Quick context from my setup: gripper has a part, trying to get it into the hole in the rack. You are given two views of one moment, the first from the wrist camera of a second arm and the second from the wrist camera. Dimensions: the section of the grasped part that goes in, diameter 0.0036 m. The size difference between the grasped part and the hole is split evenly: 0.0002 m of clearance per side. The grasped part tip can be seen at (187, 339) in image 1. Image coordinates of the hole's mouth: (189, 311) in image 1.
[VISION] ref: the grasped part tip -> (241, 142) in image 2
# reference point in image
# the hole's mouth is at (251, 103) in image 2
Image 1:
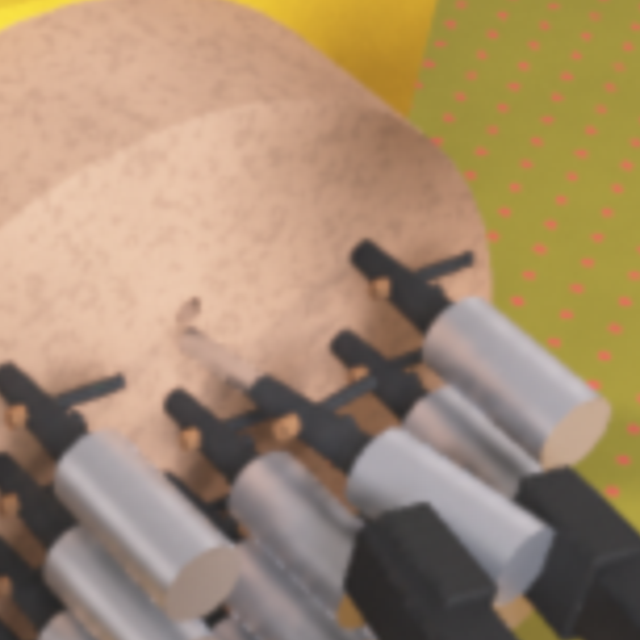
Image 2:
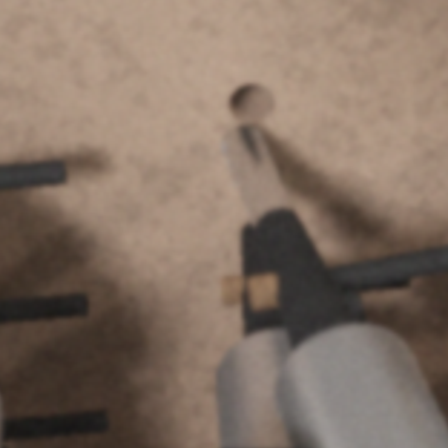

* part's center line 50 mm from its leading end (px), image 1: (490, 545)
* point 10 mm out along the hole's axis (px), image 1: (234, 354)
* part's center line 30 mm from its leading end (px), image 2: (337, 364)
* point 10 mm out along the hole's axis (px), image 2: (260, 172)
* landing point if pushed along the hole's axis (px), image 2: (239, 128)
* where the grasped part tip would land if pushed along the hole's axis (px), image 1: (178, 330)
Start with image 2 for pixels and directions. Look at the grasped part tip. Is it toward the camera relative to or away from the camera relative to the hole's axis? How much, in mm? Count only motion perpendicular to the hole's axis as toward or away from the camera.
away, 2.4 mm
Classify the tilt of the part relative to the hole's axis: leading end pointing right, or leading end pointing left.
left
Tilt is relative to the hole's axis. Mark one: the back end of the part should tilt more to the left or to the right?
left
